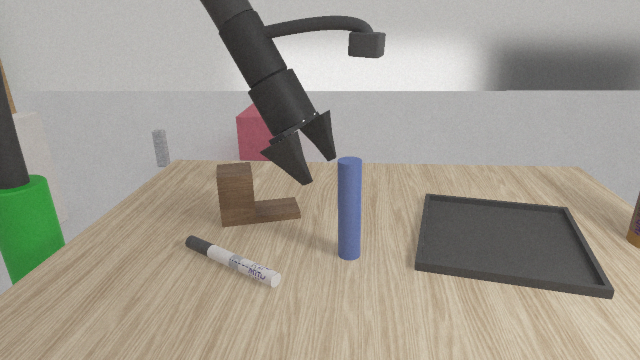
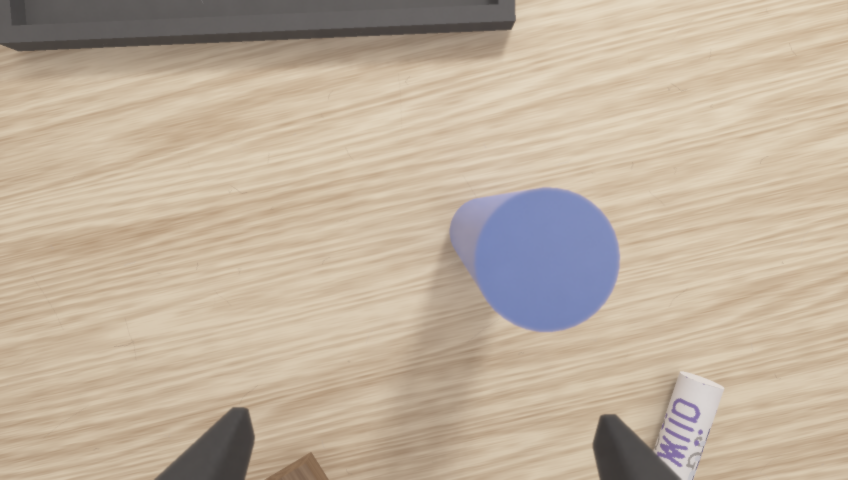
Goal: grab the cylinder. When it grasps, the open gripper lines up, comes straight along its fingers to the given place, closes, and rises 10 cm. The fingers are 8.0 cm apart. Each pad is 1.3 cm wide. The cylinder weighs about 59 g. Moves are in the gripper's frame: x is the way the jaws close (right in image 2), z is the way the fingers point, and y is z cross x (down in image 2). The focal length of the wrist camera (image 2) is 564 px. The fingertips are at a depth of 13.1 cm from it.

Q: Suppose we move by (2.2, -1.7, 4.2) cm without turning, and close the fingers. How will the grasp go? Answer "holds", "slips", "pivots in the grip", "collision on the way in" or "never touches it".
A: holds

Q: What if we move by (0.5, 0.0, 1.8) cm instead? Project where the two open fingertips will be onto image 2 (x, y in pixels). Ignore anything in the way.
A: (291, 366) and (600, 371)

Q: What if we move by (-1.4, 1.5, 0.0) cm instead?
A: (203, 462) and (526, 469)

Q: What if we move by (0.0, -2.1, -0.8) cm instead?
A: (224, 387) and (624, 394)

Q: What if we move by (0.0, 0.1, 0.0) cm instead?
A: (252, 424) and (595, 431)

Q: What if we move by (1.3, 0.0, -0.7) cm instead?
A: (300, 450) and (660, 457)

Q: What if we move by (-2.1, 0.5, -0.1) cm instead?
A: (166, 438) and (504, 445)

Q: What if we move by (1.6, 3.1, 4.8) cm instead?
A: (353, 367) and (593, 372)

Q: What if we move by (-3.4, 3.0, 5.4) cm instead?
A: (207, 348) and (442, 352)
